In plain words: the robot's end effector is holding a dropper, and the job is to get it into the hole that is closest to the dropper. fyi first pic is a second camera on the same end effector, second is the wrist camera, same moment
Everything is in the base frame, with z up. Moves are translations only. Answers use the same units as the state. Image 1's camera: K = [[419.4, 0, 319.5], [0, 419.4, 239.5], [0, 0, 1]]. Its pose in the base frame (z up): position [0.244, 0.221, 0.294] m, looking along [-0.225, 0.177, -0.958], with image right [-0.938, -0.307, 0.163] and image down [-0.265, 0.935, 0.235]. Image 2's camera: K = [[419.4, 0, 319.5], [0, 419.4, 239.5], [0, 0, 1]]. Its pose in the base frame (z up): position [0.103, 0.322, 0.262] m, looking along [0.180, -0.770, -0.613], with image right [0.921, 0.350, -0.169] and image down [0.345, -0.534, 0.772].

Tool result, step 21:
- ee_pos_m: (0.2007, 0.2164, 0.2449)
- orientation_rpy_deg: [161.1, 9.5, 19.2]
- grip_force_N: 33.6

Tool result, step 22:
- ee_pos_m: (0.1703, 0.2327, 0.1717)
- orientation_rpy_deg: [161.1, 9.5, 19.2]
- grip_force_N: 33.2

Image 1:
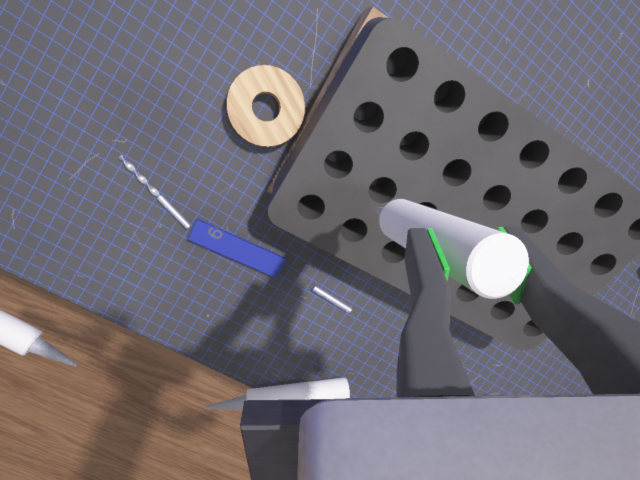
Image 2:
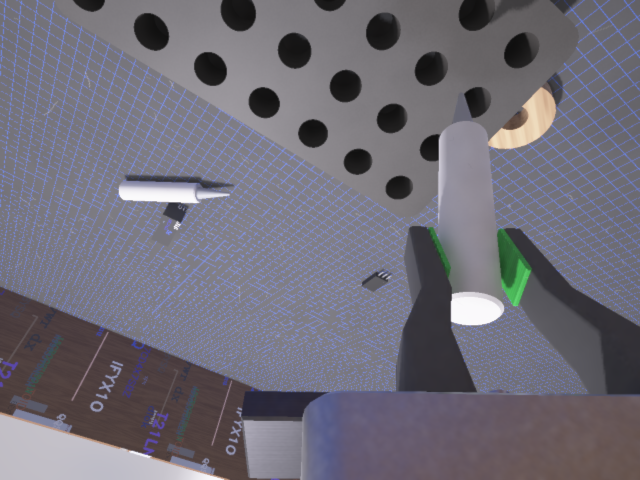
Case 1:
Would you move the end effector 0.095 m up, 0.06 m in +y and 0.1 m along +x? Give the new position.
(0.2703, 0.2927, 0.2667)

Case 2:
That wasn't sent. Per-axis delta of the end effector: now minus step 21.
(-0.0304, 0.0163, -0.0732)

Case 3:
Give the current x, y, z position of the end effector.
(0.1703, 0.2327, 0.1717)
